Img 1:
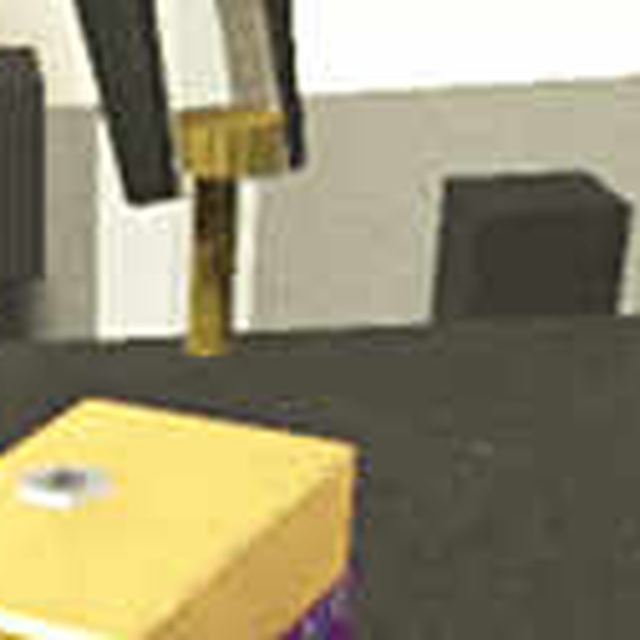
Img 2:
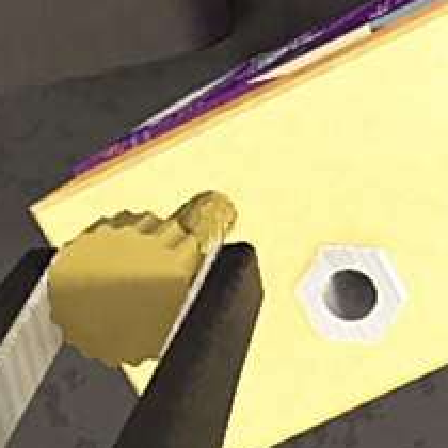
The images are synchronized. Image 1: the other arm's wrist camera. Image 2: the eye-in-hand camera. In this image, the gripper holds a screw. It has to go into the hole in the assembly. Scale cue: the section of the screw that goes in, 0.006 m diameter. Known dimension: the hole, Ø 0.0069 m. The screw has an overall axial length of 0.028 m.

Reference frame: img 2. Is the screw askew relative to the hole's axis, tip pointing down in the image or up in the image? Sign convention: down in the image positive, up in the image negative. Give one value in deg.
-1
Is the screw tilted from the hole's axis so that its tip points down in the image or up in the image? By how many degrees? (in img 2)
up, 1 degree
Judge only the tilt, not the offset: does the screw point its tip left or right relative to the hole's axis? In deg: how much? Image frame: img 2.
right, 1 degree
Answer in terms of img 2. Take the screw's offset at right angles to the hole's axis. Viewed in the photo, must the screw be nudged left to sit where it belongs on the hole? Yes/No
No
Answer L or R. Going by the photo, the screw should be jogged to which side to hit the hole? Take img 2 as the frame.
R
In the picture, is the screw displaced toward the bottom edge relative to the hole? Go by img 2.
No
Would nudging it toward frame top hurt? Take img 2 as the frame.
Yes
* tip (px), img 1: (209, 348)
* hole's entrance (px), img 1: (64, 480)
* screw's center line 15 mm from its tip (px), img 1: (214, 226)
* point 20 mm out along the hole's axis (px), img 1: (65, 335)
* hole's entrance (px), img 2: (350, 295)
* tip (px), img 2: (212, 214)
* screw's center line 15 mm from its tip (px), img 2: (166, 255)
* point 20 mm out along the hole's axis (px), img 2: (310, 350)
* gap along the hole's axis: 20.5 mm
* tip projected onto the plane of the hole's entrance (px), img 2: (263, 170)
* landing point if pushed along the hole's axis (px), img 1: (203, 502)
